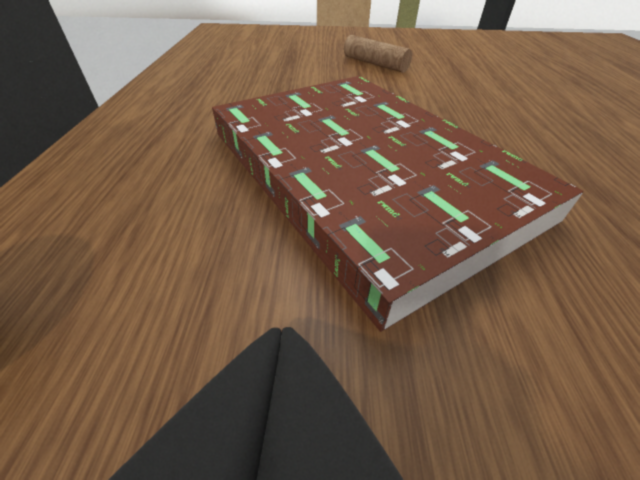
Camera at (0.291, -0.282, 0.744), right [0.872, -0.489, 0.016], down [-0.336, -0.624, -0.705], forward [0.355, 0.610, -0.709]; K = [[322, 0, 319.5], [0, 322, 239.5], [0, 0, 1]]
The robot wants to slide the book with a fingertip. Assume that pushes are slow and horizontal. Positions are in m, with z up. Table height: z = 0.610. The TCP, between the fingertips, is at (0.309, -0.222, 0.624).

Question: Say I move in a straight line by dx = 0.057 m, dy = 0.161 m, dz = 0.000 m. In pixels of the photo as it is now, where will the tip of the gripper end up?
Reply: (262, 137)

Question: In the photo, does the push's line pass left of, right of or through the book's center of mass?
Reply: Left of it

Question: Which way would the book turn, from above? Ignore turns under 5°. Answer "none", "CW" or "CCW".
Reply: CW

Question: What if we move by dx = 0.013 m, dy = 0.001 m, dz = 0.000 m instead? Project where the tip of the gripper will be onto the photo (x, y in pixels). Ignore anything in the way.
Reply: (310, 325)

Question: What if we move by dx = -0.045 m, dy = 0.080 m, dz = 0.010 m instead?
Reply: (123, 237)
